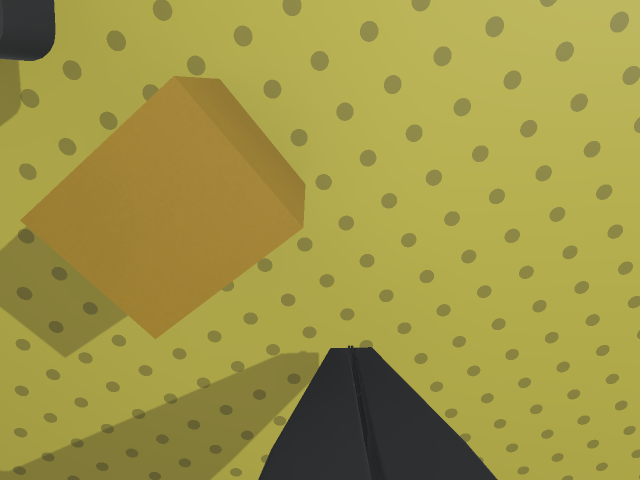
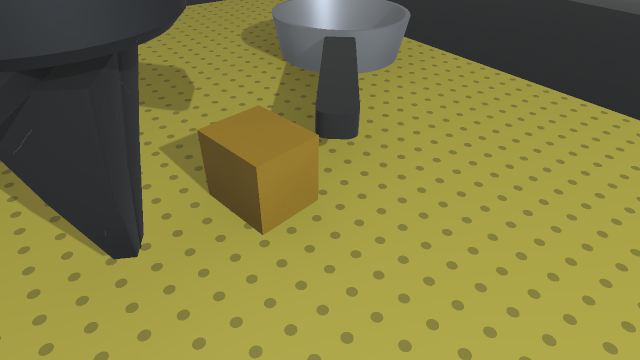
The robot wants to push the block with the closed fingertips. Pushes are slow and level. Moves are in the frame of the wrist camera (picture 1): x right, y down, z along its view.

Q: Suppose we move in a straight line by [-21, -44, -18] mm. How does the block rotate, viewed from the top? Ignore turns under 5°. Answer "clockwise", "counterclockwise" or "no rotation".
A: counterclockwise
